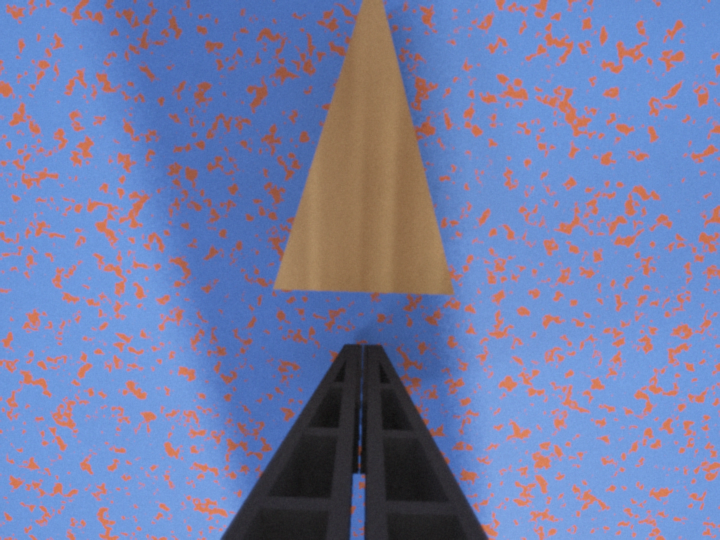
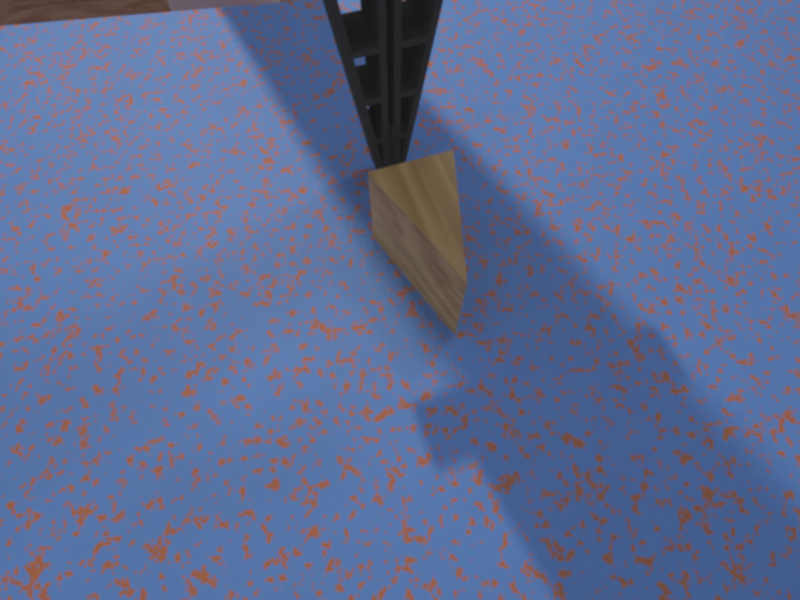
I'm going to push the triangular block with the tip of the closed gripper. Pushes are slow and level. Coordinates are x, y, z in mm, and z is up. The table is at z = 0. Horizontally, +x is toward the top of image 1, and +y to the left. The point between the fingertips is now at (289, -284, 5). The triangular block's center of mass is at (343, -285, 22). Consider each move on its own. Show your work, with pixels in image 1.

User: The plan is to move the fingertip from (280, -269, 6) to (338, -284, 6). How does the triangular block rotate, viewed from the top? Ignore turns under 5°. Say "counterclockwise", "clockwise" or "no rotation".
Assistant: Center of mass: (367, 183)
Path: (308, 405) to (362, 198)
The line of the push goes through the center of mass.
That leaves almost no lever to turn it.
Answer: no rotation

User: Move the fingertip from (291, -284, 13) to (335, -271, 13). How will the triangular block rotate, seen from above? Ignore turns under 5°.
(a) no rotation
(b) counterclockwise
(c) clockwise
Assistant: Center of mass: (367, 183)
Path: (363, 379) to (308, 215)
Looking along the push, its line passes 16 mm left of the center of mass.
Pushing on the left turns it clockwise.
Answer: c

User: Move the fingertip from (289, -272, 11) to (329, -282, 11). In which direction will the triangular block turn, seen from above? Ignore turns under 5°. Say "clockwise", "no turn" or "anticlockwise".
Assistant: Center of mass: (367, 183)
Path: (319, 384) to (353, 235)
The line of the push goes through the center of mass.
That leaves almost no lever to turn it.
Answer: no turn

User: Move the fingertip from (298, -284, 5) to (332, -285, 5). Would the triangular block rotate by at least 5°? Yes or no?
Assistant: Center of mass: (367, 183)
Path: (362, 344) to (366, 220)
The line of the push goes through the center of mass.
That leaves almost no lever to turn it.
Answer: No

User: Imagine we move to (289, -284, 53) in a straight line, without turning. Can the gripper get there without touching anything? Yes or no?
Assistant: Path of the gripper's tip: (362, 373) to (359, 474)
Height above the table: 5 mm to 53 mm
Nothing is in the way.
Answer: Yes
